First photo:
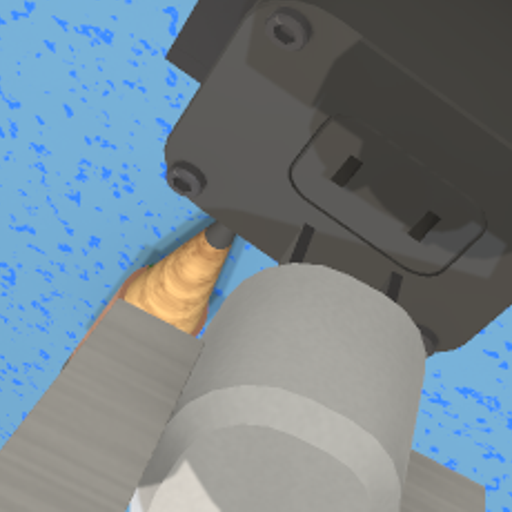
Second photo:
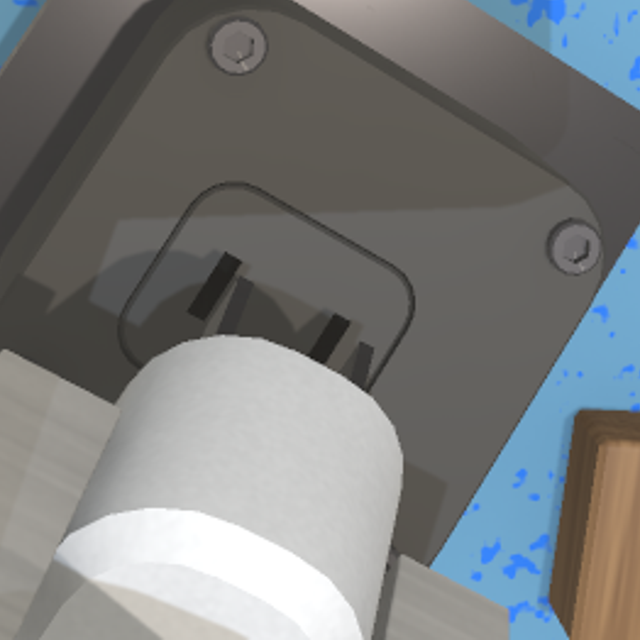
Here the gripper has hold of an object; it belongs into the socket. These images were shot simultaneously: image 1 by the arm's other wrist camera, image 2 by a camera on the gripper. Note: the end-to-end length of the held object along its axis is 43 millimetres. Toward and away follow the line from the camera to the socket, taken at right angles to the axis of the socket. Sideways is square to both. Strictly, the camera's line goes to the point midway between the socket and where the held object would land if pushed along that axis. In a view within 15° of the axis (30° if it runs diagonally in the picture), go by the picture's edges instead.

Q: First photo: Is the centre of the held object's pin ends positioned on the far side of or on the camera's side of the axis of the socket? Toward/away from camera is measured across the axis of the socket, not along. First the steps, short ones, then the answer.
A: The first photo: tip at (342, 266), socket at (385, 199)
The second photo: tip at (291, 334), socket at (270, 317)
Let g be the gap along the axis, d the offset away from the first photo's camera, and s the offset to the right in the first photo
s ≈ -0.2 mm
In the first photo it looks 9.8 mm out along the axis: 0.79 g + 0.62 d = 9.8
In the second photo it looks 2.2 mm out along the axis: 0.3 g - 0.7 d - 0.65 s = 2.2
Solving: g = 11.0 mm, d = 1.8 mm
Answer: far side
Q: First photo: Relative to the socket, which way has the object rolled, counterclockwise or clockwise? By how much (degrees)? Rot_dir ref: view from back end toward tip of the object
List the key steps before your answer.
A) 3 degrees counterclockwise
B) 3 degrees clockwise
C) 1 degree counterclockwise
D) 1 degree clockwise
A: Across its tip, its midline runs from (293, 239) to (390, 292)
Matched to the socket, that would run from (294, 237) to (389, 294)
So it's rolled about 3° counterclockwise
Answer: A
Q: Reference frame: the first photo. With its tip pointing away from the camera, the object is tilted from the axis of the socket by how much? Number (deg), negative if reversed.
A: 22
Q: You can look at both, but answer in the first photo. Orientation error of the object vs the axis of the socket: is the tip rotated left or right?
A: left
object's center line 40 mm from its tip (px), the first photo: (266, 495)
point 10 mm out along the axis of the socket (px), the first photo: (352, 253)
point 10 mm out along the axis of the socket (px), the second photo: (280, 347)
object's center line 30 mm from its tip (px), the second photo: (215, 558)
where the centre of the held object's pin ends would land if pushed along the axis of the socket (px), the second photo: (280, 301)
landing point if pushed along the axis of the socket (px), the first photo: (379, 205)
